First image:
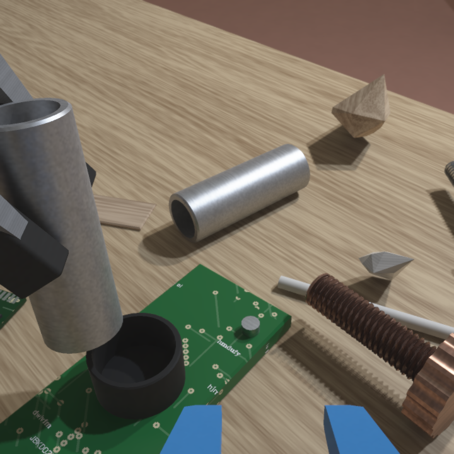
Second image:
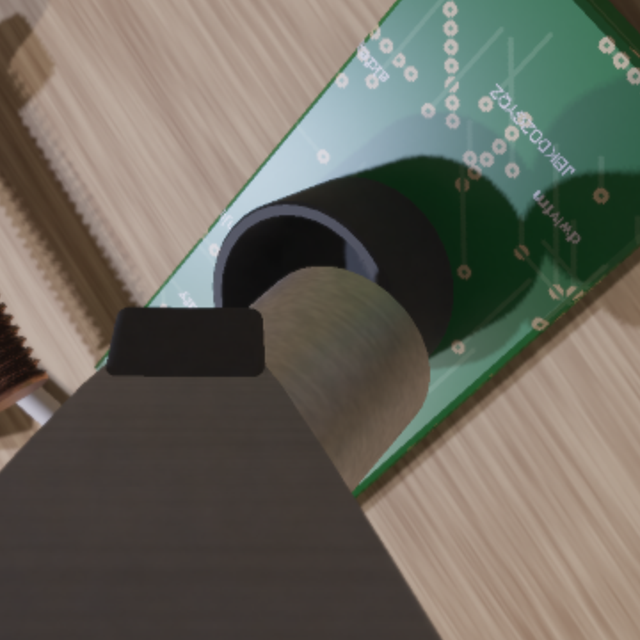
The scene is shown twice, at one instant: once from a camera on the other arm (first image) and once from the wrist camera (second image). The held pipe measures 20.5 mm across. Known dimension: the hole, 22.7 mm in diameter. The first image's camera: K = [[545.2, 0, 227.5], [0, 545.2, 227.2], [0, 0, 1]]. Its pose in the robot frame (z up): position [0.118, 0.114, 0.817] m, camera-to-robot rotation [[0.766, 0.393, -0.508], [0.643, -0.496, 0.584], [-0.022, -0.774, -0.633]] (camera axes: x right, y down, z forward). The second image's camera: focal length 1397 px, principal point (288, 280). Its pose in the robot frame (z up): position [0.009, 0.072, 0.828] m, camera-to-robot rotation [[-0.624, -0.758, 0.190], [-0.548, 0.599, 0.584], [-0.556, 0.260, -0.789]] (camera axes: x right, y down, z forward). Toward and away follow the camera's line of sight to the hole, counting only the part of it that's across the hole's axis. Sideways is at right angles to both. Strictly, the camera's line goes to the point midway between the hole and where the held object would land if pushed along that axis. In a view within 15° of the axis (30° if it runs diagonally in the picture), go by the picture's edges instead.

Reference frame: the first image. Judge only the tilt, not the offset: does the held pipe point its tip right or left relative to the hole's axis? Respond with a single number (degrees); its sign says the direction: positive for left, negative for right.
-1

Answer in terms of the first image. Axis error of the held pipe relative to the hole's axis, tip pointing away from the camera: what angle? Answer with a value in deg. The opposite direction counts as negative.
-10

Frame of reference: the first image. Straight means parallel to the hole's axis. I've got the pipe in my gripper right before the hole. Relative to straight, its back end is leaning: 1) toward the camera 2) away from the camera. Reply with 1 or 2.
2

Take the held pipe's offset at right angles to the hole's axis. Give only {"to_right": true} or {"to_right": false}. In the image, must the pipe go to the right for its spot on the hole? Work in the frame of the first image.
{"to_right": true}

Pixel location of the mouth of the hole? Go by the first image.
(134, 347)

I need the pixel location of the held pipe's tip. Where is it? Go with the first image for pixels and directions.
(83, 326)

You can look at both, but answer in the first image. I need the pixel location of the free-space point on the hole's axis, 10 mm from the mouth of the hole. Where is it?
(128, 323)

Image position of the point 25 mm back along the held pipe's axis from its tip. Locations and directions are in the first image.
(59, 243)

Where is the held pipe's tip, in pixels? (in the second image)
(342, 353)

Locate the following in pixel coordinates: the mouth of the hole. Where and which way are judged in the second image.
(299, 309)

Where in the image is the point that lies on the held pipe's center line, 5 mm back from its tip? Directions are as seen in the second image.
(320, 375)

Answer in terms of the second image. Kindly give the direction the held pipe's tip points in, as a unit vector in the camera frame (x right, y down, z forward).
[0.49, -0.43, 0.76]

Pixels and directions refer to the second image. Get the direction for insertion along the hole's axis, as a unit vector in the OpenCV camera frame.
[0.56, -0.26, 0.79]

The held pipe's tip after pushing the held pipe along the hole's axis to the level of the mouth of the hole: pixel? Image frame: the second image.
(387, 327)

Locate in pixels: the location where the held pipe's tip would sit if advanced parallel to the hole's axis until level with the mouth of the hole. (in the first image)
(90, 349)

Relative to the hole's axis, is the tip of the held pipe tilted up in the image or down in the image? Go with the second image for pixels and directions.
up

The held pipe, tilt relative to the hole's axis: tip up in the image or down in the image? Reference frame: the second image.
up
